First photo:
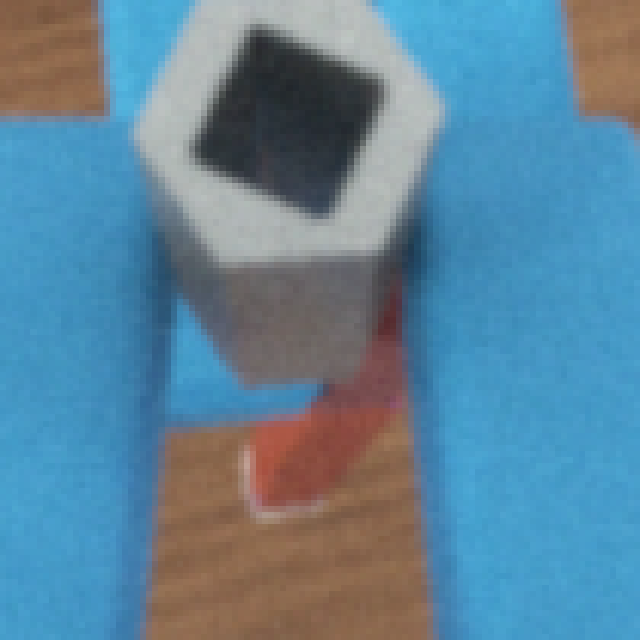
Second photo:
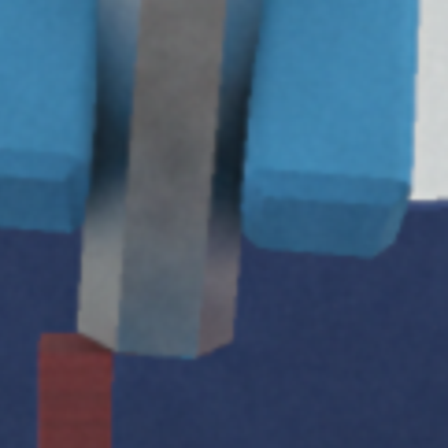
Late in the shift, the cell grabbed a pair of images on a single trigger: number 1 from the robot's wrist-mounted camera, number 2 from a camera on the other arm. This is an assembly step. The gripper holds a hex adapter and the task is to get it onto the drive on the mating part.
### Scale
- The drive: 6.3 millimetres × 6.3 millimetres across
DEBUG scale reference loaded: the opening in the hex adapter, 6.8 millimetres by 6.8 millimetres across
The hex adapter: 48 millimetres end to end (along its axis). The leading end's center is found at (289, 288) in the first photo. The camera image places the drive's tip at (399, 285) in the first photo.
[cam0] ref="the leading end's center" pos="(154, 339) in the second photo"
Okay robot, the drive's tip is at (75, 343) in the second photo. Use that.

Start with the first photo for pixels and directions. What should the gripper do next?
Tilt the hex adapter's rear end 3° to the right, pivoting on its leading end. Turn it 32° anticlockwise, as seen from its rear end. Move the hex adapter 7 mm to the right. Then slide it straight on.
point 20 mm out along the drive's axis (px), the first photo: (435, 226)
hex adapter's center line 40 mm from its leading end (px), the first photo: (289, 158)
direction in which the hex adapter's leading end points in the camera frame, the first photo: [0.00, 0.34, 0.94]
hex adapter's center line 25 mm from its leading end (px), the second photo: (176, 51)
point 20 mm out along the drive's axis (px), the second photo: (76, 115)
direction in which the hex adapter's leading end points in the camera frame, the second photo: [-0.06, 0.97, 0.23]
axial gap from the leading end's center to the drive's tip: 1 mm
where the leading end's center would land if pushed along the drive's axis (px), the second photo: (154, 345)
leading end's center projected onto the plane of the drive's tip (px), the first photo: (288, 290)
